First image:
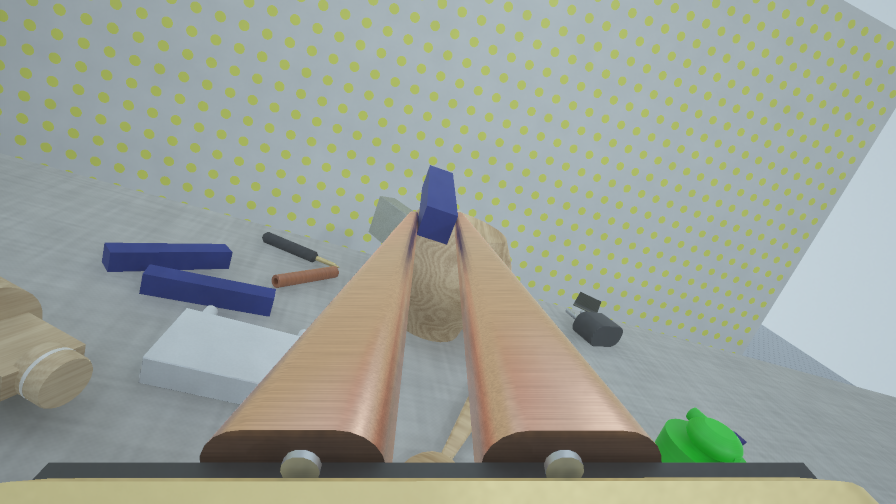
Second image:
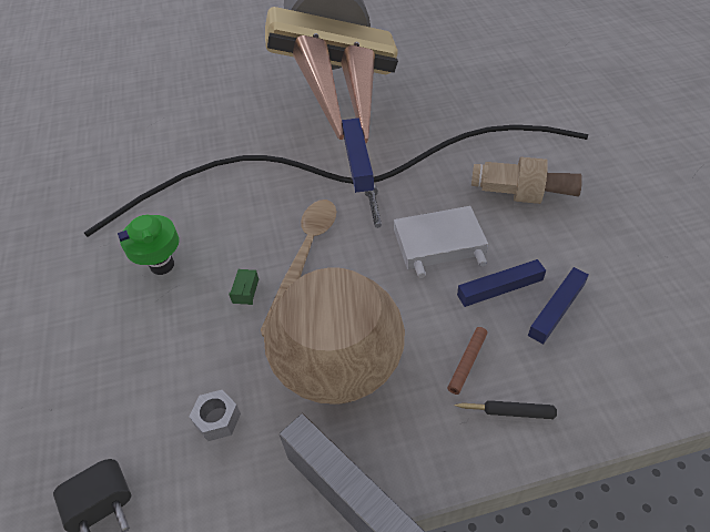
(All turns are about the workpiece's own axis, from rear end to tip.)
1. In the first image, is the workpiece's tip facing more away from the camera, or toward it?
away

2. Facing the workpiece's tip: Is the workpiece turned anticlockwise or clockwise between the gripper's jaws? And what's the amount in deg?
19° anticlockwise

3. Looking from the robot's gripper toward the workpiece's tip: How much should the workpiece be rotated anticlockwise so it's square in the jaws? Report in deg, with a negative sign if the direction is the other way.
19

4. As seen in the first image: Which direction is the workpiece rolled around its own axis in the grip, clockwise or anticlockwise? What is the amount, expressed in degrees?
19° clockwise
